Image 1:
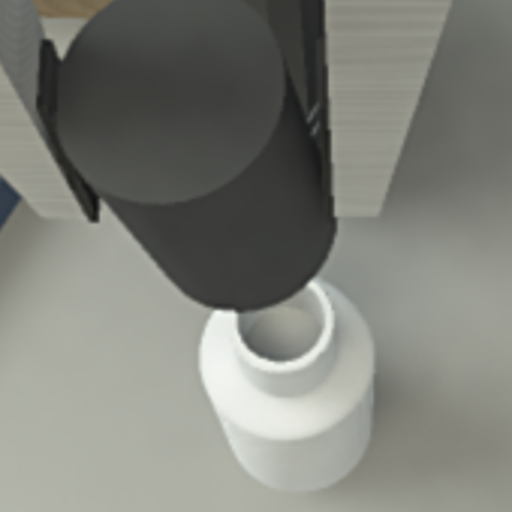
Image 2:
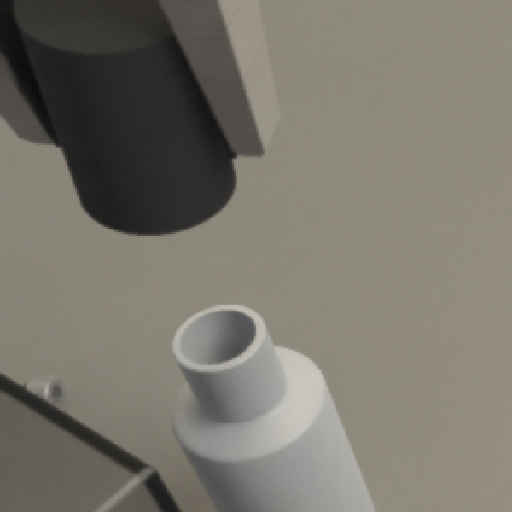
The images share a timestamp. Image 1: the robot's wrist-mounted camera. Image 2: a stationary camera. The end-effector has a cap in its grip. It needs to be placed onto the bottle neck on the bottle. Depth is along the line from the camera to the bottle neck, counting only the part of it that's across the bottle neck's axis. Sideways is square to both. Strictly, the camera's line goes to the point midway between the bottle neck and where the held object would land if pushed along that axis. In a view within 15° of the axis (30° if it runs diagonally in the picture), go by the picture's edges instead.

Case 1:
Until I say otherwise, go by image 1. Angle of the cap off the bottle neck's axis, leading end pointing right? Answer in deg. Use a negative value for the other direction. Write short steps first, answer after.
Leading end at [244, 222]
30 mm back along its center line: [168, 93]
If it were straight, that would be at [215, 88]
The difference has a component of 46.8 px left
At about 11.35 px/mm, that's 46.8 / 11.35 = 4.1 mm
Its top leans asin(4.1 / 30) = 8° that way, so its leading end points right
Answer: 8
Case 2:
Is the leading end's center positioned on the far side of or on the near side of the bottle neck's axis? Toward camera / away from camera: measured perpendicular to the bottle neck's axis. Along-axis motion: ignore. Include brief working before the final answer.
Image 1: leading end at [244, 222], bottle neck at [280, 319]
Image 2: leading end at [158, 185], bottle neck at [218, 336]
Let g be the gap along the axis, d the offset away from image 1's camera, and s the offset to the right in image 1
s ≈ -1.9 mm
In image 1 it looks 11.2 mm out along the axis: 0.32 g + 0.95 d + 0.02 s = 11.2
In image 2 it looks 22.9 mm out along the axis: 0.73 g - 0.62 d + 0.29 s = 22.9
Solving: g = 32.8 mm, d = 0.8 mm
Answer: far side
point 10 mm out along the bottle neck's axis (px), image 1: [276, 294]
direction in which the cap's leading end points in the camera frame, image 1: [0.13, 0.18, 0.97]
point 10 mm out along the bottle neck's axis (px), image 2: [198, 293]
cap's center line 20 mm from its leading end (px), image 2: [126, 70]
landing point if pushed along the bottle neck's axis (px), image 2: [229, 339]
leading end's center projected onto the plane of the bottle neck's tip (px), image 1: [265, 317]
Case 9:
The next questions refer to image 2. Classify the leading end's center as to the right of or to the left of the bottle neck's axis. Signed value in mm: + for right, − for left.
1.4
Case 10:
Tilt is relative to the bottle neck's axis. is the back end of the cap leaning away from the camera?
no
